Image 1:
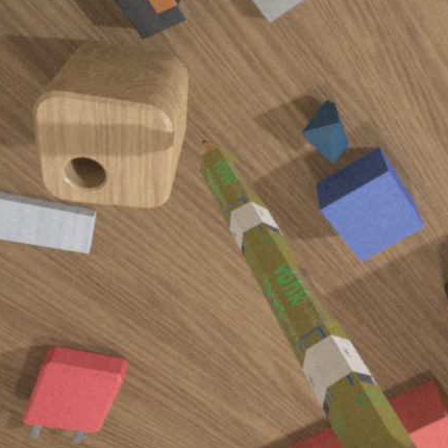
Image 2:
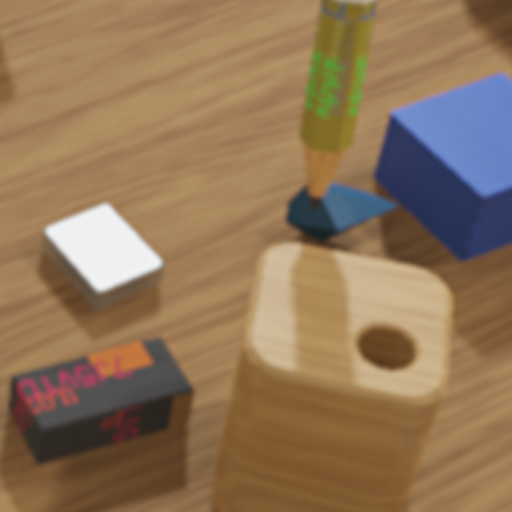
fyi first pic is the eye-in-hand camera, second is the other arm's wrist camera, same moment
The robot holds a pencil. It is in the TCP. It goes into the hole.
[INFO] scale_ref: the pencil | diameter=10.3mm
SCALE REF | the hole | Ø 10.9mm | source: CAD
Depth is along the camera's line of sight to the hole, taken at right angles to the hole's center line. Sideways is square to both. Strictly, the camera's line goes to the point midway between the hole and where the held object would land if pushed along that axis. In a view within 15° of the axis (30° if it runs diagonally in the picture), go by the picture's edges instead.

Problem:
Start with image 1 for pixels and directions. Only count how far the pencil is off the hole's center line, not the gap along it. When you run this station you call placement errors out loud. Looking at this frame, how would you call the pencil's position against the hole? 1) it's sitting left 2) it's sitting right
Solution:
2
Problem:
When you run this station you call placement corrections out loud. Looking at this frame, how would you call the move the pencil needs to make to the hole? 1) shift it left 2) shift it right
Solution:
1
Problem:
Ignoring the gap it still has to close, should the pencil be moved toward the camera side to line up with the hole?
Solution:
No
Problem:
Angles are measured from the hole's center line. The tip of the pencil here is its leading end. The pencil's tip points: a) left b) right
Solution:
a
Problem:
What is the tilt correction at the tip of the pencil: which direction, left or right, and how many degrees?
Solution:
Right, 16°
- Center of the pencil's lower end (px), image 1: (204, 141)
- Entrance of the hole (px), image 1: (84, 174)
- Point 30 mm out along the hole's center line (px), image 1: (56, 230)
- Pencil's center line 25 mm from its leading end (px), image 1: (225, 179)
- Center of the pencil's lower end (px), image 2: (313, 209)
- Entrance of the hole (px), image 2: (387, 346)
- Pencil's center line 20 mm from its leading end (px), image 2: (329, 120)
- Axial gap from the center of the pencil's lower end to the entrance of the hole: 0.3 mm
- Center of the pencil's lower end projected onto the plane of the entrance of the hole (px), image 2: (313, 211)
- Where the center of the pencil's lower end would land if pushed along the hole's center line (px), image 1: (204, 140)
